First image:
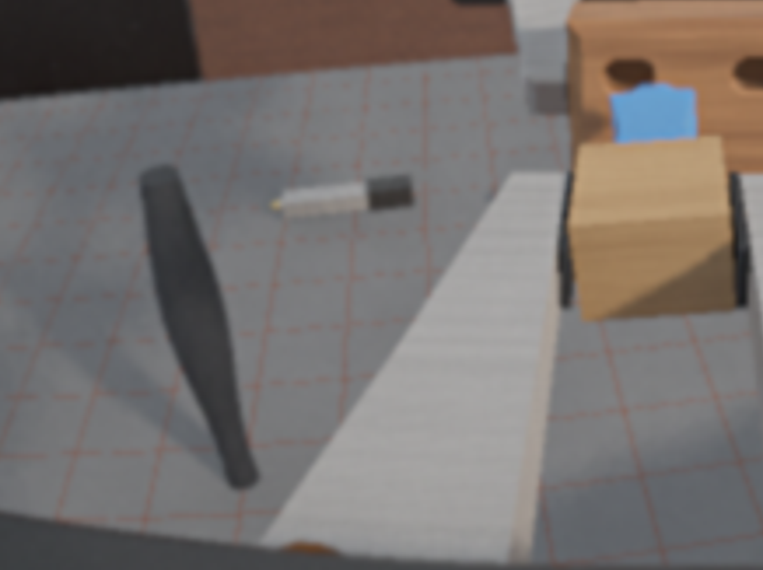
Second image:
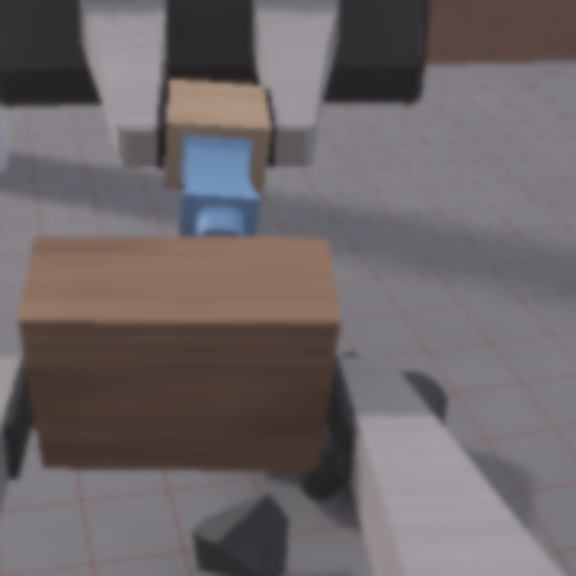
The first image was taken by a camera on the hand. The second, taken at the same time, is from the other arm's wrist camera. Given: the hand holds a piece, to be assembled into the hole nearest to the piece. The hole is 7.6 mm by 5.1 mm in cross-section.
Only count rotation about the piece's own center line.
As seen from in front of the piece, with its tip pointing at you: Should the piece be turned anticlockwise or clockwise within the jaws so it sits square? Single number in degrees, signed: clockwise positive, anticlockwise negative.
-5
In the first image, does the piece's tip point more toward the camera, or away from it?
away
